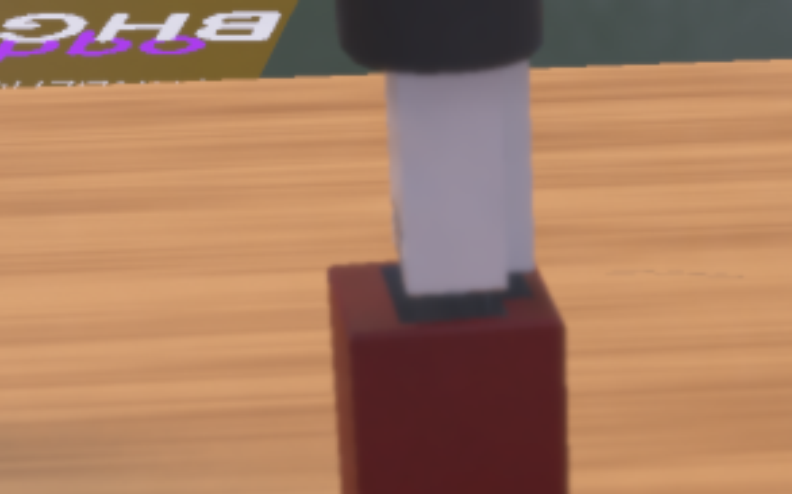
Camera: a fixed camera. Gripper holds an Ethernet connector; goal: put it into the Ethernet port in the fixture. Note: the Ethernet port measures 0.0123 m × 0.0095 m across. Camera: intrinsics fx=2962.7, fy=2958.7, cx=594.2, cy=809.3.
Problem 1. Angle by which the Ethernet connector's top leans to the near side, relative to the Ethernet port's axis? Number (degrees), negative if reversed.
0
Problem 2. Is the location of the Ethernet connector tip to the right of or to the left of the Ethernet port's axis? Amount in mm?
right, 0.5 mm
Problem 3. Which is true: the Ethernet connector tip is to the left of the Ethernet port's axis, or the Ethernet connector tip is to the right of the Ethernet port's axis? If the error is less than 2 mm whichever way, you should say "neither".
neither
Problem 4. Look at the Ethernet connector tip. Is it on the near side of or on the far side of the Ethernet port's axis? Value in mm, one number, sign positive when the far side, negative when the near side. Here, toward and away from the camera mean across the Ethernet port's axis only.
0.6
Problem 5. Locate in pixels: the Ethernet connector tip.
[449, 266]
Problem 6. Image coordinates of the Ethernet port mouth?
[442, 290]
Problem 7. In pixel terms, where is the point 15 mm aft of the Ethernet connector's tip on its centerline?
[439, 43]
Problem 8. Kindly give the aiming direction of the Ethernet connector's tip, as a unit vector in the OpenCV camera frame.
[0.02, 0.88, 0.48]
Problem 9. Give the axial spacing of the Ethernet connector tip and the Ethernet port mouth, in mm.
1.5 mm
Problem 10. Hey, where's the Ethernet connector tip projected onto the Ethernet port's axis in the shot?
[441, 269]
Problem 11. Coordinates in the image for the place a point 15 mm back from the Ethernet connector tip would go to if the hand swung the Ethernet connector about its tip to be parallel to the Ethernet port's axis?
[439, 43]
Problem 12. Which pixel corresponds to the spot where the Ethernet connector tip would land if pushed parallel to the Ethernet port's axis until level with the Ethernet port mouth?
[449, 287]
